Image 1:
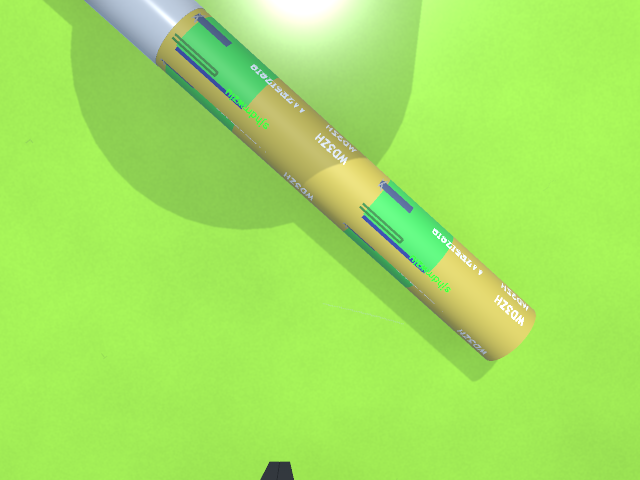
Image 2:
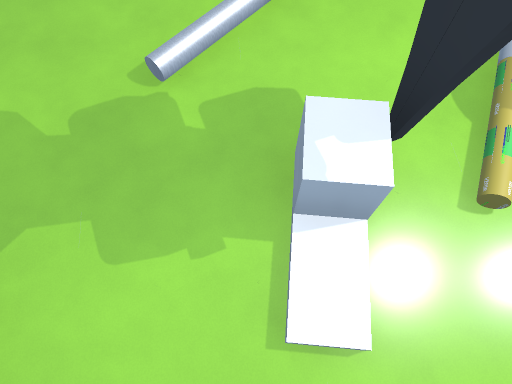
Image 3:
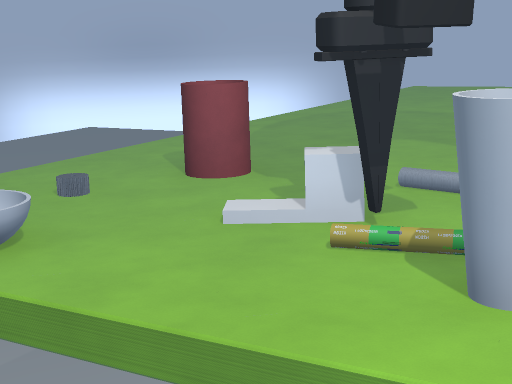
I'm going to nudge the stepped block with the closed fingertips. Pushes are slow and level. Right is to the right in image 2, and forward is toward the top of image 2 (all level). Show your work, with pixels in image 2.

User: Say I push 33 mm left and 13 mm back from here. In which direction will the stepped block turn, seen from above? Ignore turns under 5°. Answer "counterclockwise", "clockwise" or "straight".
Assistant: Center of mass: (334, 190)
Path: (391, 138) to (335, 159)
Looking along the push, its line passes 21 mm right of the center of mass.
Pushing on the right turns it counterclockwise.
Answer: counterclockwise
